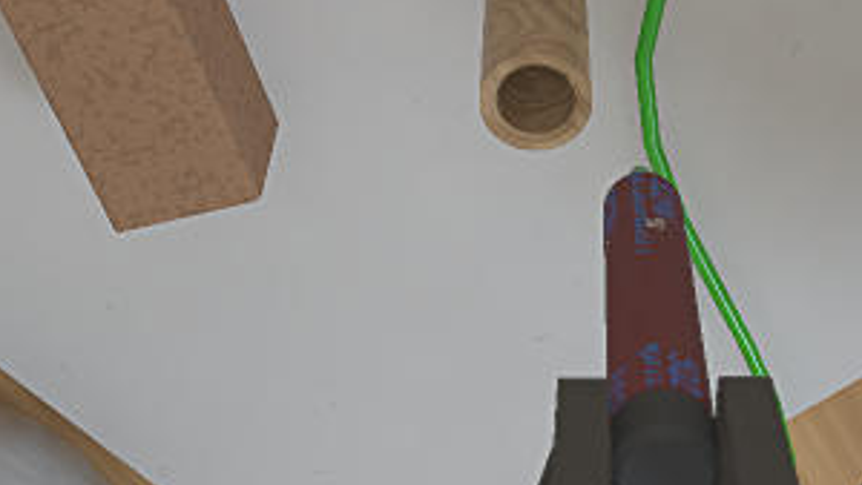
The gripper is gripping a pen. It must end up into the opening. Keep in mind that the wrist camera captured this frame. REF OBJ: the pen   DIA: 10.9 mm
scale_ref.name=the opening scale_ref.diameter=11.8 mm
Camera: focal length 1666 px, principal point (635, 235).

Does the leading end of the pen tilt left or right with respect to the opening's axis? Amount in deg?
Right, 1 degree
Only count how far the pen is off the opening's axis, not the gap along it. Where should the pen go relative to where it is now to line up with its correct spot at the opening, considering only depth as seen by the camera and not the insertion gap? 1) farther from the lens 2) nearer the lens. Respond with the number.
2
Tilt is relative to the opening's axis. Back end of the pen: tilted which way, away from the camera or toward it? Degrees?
Toward the camera, 14°
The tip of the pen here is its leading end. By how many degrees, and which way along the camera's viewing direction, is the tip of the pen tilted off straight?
14° away from the camera
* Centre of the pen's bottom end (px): (639, 166)
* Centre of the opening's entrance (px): (535, 103)
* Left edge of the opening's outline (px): (495, 105)
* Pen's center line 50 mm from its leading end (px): (650, 298)
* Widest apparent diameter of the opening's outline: 80 px
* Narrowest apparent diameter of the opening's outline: 69 px
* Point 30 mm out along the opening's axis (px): (536, 219)
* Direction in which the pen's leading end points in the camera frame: [-0.03, -0.35, 0.93]
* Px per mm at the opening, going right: 6.8
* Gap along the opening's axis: 4.3 mm
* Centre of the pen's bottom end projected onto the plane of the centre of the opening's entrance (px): (637, 151)
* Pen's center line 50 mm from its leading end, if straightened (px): (660, 385)
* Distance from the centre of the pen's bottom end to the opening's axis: 17.3 mm
